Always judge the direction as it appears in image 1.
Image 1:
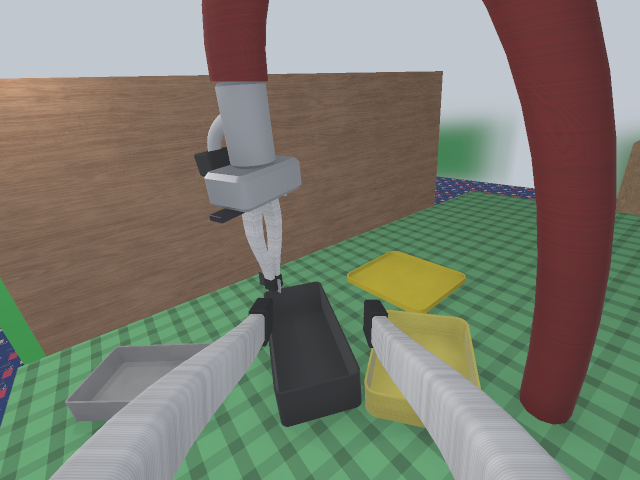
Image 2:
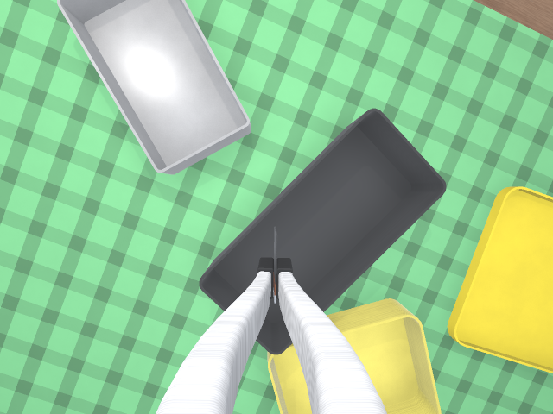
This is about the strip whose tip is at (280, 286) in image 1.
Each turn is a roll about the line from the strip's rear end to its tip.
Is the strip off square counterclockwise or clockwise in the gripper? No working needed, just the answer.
clockwise
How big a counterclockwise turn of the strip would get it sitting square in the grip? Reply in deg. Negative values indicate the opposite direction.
3
